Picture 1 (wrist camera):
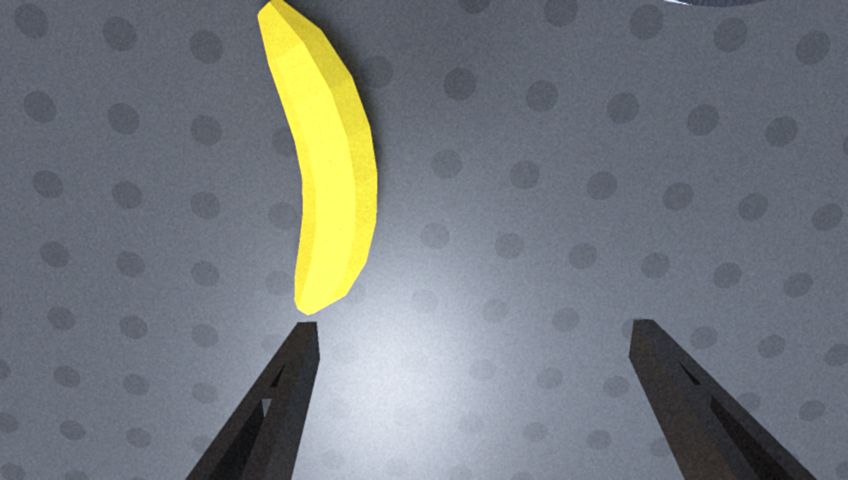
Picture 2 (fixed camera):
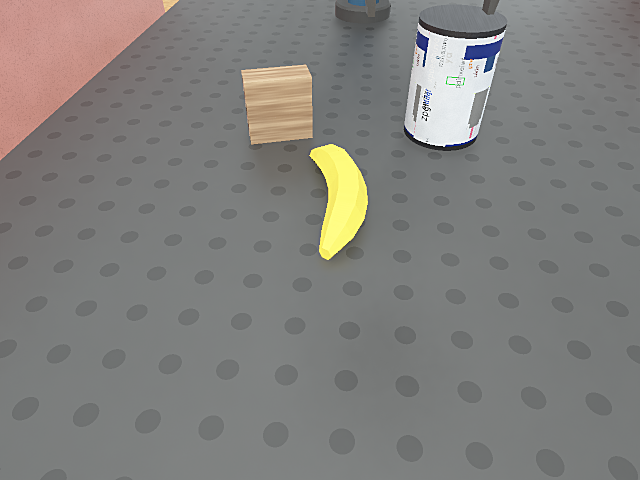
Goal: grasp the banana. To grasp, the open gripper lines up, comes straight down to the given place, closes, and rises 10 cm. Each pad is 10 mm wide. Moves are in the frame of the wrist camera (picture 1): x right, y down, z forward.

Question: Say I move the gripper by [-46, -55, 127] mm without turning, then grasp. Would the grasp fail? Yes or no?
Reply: No

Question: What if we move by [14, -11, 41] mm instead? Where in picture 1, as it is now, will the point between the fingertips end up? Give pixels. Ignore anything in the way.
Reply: [511, 280]

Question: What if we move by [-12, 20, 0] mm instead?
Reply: [422, 425]

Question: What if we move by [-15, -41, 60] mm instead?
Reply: [411, 181]

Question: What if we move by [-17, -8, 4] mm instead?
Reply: [401, 302]

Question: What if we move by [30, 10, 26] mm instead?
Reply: [577, 361]

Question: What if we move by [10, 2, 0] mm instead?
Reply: [517, 348]

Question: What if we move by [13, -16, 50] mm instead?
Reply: [505, 261]
